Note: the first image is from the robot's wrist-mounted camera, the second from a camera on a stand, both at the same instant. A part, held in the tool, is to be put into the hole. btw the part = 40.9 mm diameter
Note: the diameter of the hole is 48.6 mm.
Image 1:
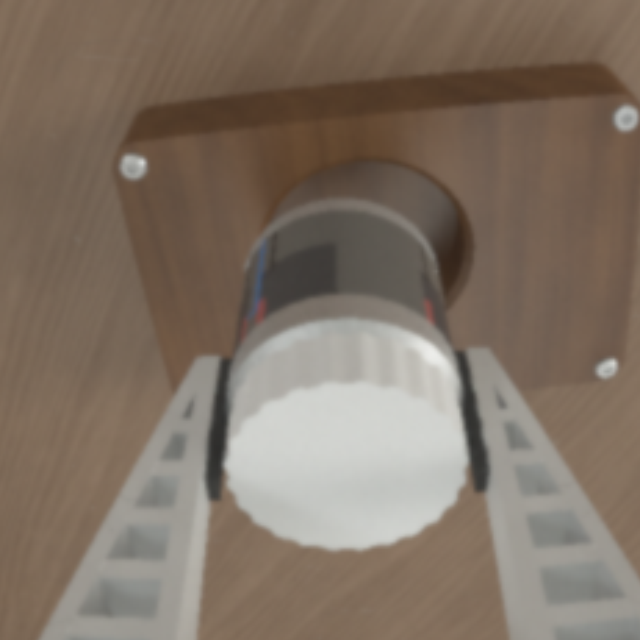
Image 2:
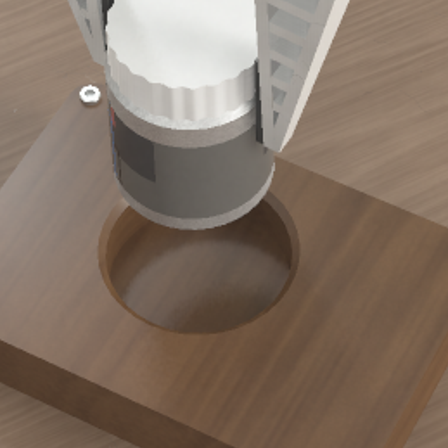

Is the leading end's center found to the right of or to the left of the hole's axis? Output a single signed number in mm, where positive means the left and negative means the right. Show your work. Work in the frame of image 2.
Leading end at (193, 168), hole at (198, 249)
Gap along the axis ≈ 21.6 mm
Pushed straight in, it lands at (195, 217)
Its miss has a component of 2.2 px to the left
Scale that way ≈ 3.83 px/mm
Offset = 2.2 / 3.83 = 0.6 mm
Answer: 0.6

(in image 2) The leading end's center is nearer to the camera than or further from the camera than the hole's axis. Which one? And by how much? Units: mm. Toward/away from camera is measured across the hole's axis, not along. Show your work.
Image 2: leading end at (193, 168), hole at (198, 249)
Image 1: leading end at (340, 279), hole at (365, 257)
Let g be the gap along the axis, d the offset away from image 2's camera, and s the offset to the right in image 2
s ≈ -0.6 mm
In image 2 it looks 20.6 mm out along the axis: 0.57 g + 0.82 d = 20.6
In image 1 it looks 4.3 mm out along the axis: 0.53 g - 0.73 d - 0.44 s = 4.3
Solving: g = 21.6 mm, d = 10.1 mm
Answer: further, 10.1 mm

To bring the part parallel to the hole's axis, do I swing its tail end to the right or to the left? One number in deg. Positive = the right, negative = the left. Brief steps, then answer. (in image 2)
Leading end at (193, 168)
50 mm back along its center line: (189, 41)
If it were straight, that would be at (189, 41)
The difference has a component of 0.0 px to the left
At about 4.24 px/mm, that's 0.0 / 4.24 = 0.0 mm
Its tail end leans asin(0.0 / 50) = 0° that way
Answer: 0

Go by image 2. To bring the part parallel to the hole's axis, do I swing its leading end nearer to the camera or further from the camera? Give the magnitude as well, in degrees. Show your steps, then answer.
Leading end at (193, 168)
50 mm back along its center line: (189, 41)
If it were straight, that would be at (189, 41)
The difference has a component of 0.0 px further from the camera
At about 3.25 px/mm, that's 0.0 / 3.25 = 0.0 mm
Its tail end leans asin(0.0 / 50) = 0° that way
Answer: 0°
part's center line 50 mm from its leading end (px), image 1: (346, 446)
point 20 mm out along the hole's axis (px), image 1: (369, 305)
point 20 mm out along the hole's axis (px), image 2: (197, 204)
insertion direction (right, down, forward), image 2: [0.00, 0.59, 0.81]
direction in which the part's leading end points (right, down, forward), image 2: [0.00, 0.59, 0.81]
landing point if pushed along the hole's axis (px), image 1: (339, 229)

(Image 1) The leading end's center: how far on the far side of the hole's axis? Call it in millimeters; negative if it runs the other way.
-8.2

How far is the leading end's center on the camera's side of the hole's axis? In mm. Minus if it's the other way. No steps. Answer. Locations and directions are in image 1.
8.2
